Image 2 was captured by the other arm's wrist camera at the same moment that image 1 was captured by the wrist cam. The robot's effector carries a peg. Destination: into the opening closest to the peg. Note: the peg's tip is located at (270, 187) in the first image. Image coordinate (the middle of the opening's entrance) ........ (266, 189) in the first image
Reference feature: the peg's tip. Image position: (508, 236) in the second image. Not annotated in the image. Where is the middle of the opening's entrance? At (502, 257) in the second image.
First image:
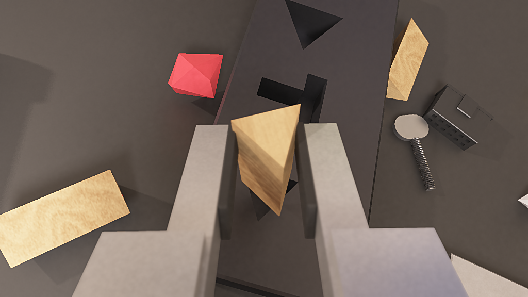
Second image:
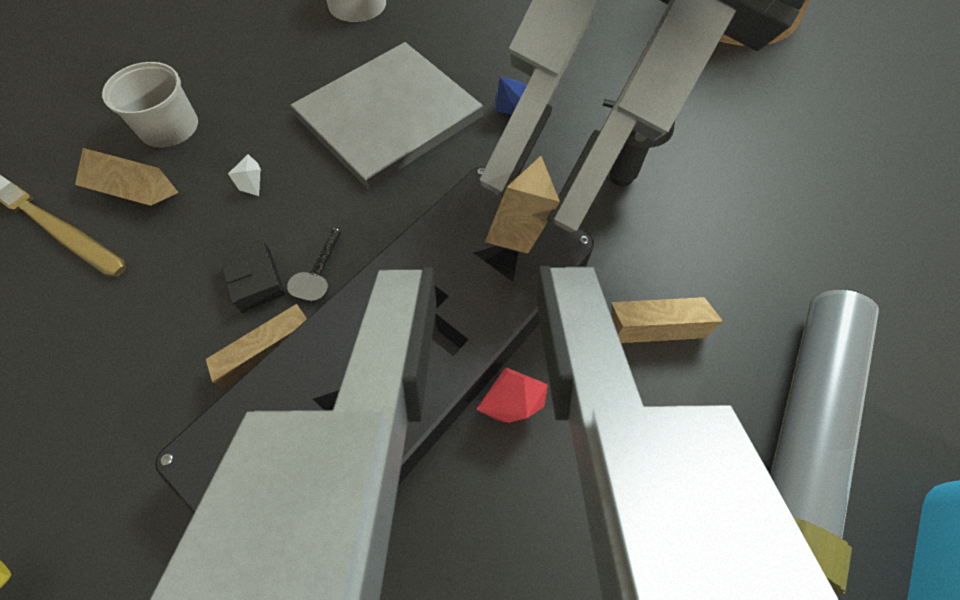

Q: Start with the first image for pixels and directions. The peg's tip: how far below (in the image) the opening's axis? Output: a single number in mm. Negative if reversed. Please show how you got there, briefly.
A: Tip at (270, 187), opening at (266, 189)
Gap along the axis ≈ 12.8 mm
Pushed straight in, it lands at (264, 197)
Its miss has a component of 8.4 px down in the image
Scale that way ≈ 2.45 px/mm
Offset = 8.4 / 2.45 = 3.4 mm
Final answer: 3.4
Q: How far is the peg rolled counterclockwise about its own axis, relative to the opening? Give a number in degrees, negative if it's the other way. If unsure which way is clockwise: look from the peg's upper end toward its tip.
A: 29
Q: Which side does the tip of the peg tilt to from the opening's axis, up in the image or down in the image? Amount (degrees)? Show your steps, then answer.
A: Tip at (270, 187)
30 mm back along its center line: (271, 152)
If it were straight, that would be at (291, 158)
The difference has a component of 4.8 px up in the image
At about 3.17 px/mm, that's 4.8 / 3.17 = 1.5 mm
Its upper end leans asin(1.5 / 30) = 3° that way, so its tip points down in the image
Final answer: down, 3°
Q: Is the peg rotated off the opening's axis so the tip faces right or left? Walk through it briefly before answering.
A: Tip at (270, 187)
30 mm back along its center line: (271, 152)
If it were straight, that would be at (291, 158)
The difference has a component of 19.6 px left
At about 3.34 px/mm, that's 19.6 / 3.34 = 5.9 mm
Its upper end leans asin(5.9 / 30) = 11° that way, so its tip points right
Final answer: right
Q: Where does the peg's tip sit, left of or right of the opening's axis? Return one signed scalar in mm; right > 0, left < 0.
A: -0.9
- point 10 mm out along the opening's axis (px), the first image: (271, 181)
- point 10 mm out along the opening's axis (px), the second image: (503, 245)
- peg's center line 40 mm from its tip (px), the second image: (533, 187)
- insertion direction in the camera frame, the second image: [-0.01, 0.45, 0.89]
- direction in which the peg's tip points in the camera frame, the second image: [-0.17, 0.32, 0.93]
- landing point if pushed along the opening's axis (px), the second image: (507, 252)
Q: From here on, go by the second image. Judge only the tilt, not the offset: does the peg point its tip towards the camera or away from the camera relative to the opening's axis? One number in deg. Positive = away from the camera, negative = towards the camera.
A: 7
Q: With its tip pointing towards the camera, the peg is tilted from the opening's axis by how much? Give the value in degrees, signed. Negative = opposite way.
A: -7
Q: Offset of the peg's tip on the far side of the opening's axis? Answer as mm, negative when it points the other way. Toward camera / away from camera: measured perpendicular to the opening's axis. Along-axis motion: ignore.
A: 2.9
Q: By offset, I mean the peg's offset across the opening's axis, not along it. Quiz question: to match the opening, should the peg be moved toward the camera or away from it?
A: Toward it
